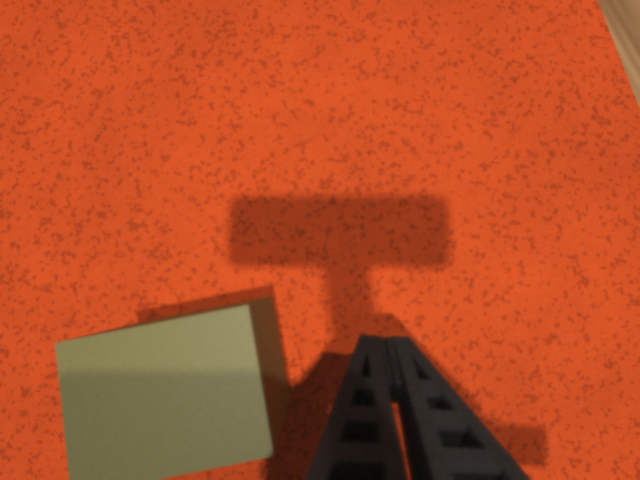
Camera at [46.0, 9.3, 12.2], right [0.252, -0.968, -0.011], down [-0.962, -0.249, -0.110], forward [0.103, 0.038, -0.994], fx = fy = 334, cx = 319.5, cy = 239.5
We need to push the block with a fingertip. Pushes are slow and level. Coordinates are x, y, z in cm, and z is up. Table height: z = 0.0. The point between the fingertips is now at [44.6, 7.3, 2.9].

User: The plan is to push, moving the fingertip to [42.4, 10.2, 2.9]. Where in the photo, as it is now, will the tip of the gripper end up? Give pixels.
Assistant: [255, 399]

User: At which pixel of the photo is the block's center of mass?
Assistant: [193, 374]

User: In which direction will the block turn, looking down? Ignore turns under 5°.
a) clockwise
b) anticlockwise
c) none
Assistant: a

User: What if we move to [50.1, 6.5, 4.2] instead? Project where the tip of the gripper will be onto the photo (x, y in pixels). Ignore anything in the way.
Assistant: [473, 143]
